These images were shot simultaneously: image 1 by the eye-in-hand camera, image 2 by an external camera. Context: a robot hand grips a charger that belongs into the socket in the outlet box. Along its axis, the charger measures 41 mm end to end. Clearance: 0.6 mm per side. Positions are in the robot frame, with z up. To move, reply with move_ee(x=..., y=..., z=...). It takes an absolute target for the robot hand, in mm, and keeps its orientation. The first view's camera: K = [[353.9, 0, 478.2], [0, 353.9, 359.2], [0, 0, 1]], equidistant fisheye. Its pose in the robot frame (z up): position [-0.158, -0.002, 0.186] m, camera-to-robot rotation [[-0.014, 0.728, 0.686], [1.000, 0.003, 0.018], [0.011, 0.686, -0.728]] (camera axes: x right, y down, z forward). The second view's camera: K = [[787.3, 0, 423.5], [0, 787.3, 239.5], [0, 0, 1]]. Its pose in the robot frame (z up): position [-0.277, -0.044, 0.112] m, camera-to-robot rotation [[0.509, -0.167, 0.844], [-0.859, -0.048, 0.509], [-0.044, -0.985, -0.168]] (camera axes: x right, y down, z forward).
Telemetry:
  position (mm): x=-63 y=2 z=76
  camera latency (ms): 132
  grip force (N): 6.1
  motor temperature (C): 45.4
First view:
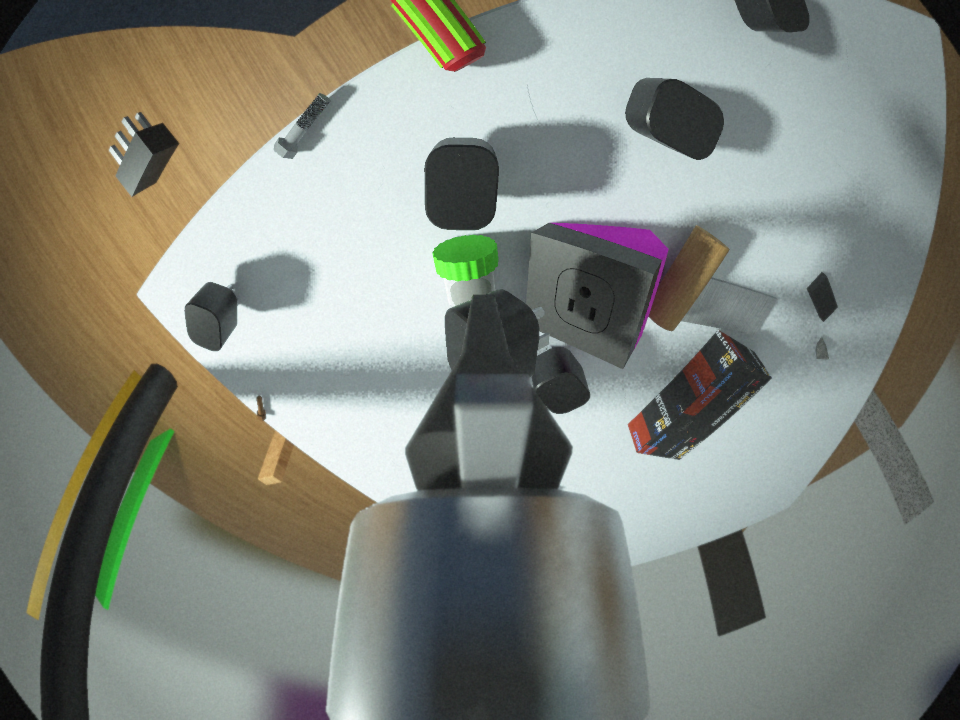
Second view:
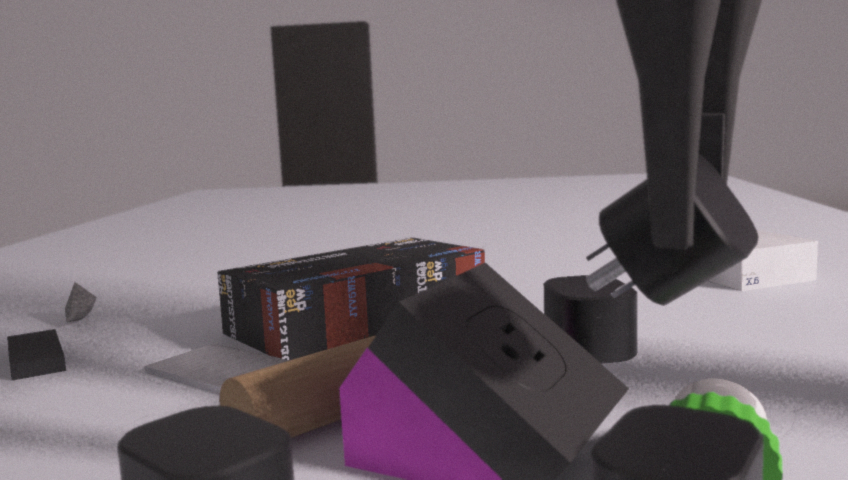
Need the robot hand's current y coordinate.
2 mm
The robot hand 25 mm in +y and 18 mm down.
move_ee(x=-63, y=27, z=58)
